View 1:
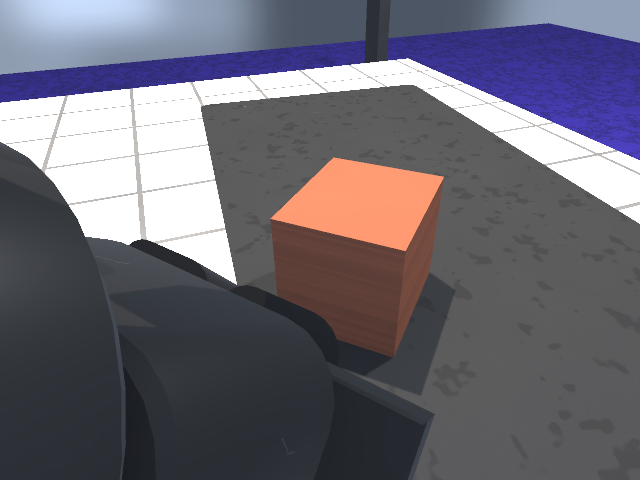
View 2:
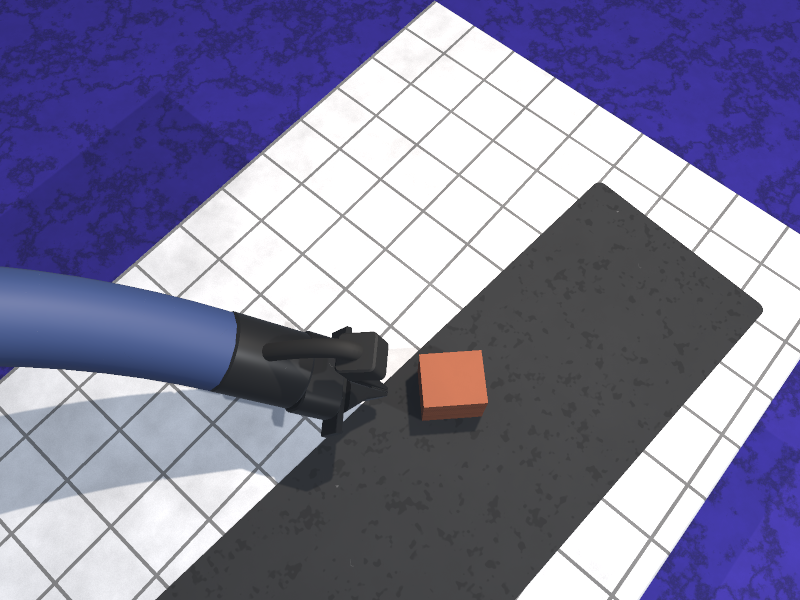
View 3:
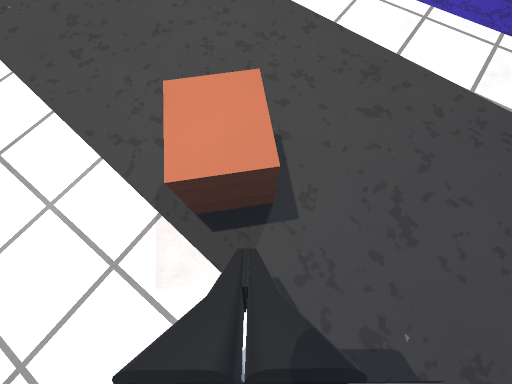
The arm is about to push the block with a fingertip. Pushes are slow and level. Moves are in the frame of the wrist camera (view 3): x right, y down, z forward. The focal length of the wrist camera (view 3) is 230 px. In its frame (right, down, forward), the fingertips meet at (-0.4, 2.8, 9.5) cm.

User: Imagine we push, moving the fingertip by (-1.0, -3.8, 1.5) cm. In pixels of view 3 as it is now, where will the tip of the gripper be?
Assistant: (227, 171)

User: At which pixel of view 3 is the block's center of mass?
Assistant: (224, 148)

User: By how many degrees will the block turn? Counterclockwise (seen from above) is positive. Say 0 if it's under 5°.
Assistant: 0

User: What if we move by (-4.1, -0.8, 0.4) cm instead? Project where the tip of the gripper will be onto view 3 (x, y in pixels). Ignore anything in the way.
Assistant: (152, 238)
